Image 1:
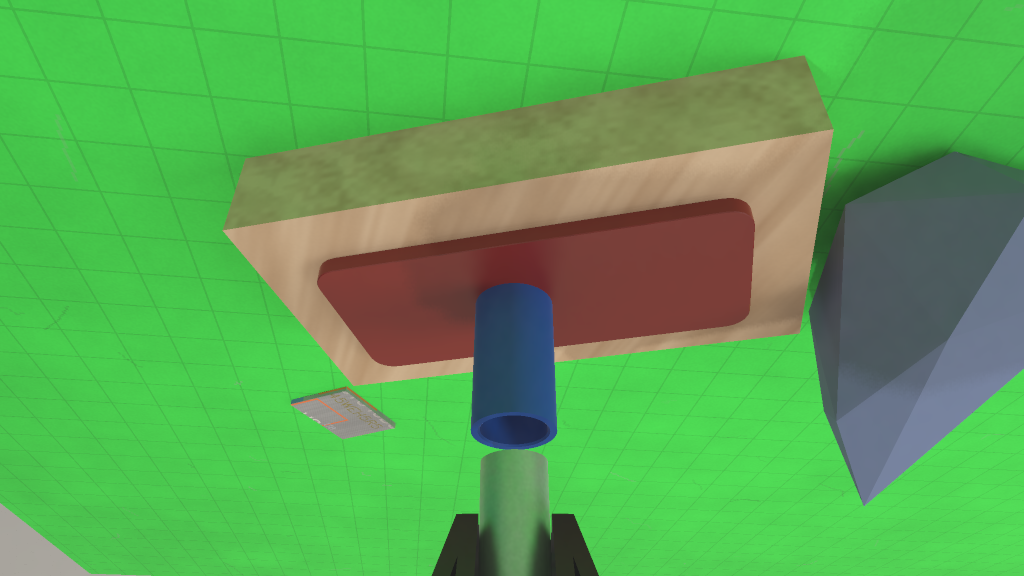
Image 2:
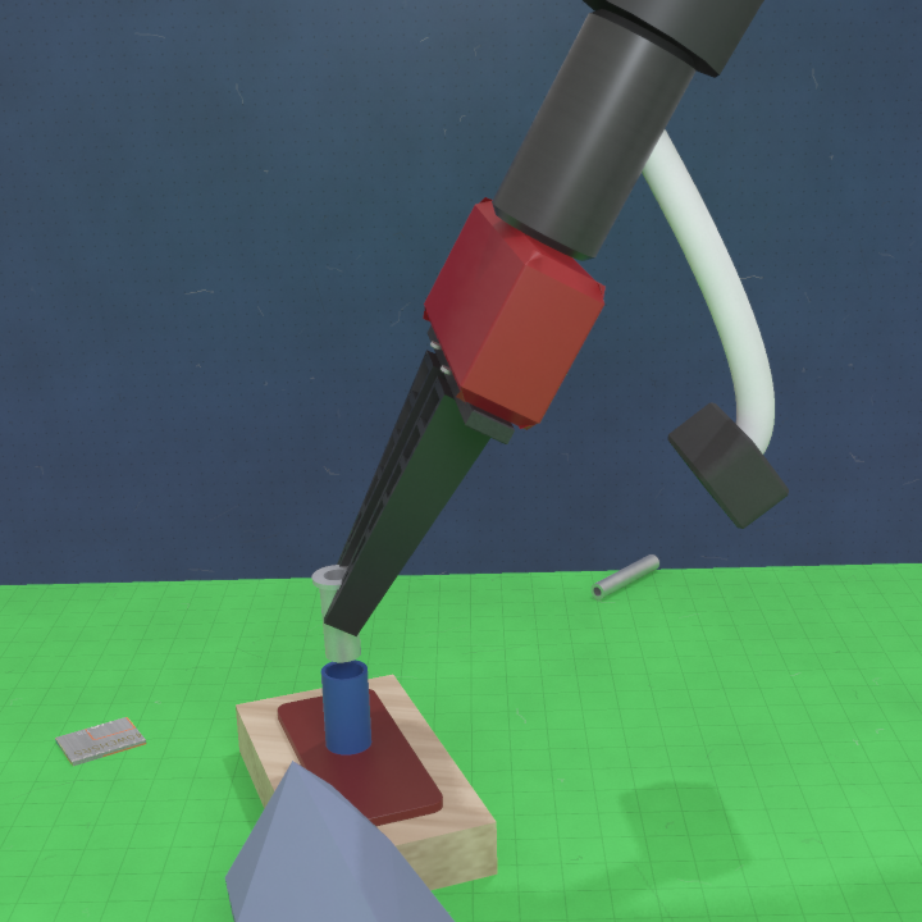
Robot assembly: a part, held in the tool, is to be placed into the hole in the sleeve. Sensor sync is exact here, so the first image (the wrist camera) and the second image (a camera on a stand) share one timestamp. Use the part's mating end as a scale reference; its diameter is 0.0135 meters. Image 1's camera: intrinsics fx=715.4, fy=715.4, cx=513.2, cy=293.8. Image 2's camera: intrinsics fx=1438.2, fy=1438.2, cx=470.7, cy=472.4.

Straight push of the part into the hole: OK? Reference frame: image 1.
Yes. It's lined up and straight, so slide it straight in.
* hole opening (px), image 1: (513, 431)
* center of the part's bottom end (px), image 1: (514, 462)
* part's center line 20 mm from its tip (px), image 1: (515, 566)
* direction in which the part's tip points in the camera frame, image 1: [-0.01, -0.82, 0.57]
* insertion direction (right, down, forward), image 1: [0.00, -0.81, 0.59]
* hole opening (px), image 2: (344, 669)
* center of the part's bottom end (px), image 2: (343, 654)
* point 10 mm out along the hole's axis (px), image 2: (342, 646)
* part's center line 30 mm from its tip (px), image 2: (337, 582)
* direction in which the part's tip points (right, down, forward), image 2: [0.05, 0.94, 0.35]
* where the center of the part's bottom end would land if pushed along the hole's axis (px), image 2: (344, 669)
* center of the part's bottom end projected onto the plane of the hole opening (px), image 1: (514, 431)
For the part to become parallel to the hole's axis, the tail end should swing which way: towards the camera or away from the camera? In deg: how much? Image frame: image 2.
away, 0.6 deg
